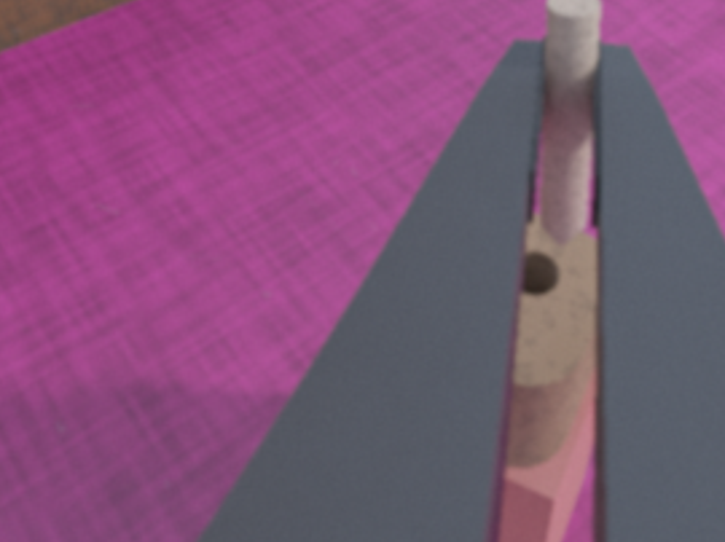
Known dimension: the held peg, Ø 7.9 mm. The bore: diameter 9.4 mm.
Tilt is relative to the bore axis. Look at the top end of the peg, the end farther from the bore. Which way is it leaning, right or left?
Left
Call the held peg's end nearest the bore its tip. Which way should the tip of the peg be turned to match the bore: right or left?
Left
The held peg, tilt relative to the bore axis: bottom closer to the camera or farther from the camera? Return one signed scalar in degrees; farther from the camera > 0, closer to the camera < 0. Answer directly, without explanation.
-9
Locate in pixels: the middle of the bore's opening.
[534, 273]
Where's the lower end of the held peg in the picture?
[561, 241]
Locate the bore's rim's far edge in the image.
[537, 251]
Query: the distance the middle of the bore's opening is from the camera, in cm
17.8 cm
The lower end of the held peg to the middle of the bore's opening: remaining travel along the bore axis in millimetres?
9.9 mm
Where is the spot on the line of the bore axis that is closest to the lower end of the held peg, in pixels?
[538, 238]
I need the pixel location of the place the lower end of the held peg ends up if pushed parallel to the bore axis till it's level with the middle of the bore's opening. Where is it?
[556, 275]
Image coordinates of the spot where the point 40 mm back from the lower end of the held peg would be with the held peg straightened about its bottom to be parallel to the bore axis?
[587, 72]
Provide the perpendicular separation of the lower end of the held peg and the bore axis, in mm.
3.9 mm
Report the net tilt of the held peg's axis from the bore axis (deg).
10°
